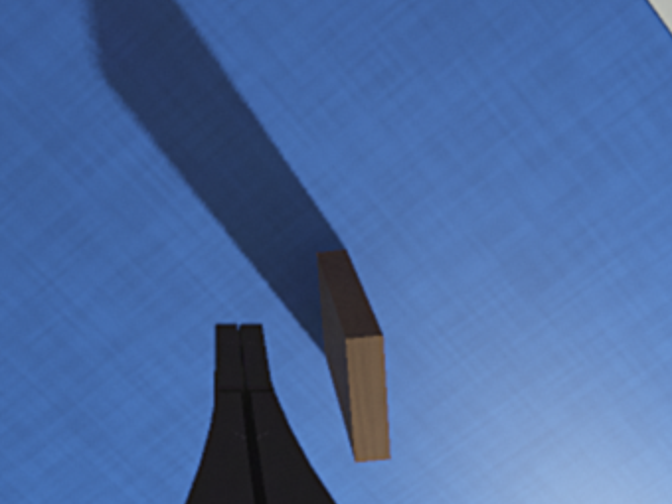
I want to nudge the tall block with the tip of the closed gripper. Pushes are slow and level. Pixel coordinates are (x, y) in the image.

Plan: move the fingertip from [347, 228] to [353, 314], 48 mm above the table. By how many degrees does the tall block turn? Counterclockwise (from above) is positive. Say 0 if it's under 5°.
0
